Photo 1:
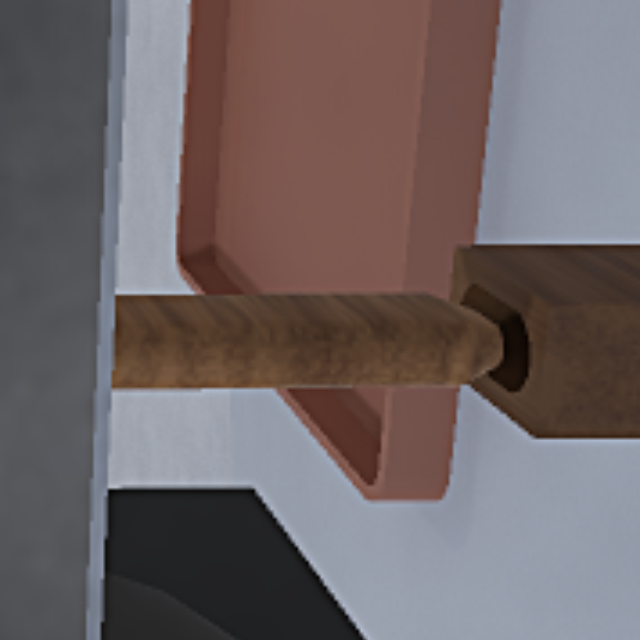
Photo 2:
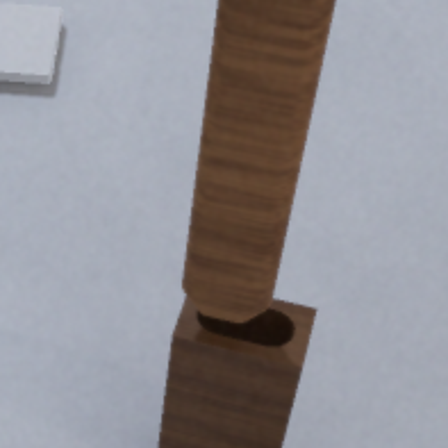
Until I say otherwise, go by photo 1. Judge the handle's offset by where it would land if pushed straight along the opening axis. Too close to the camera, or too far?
Too close.
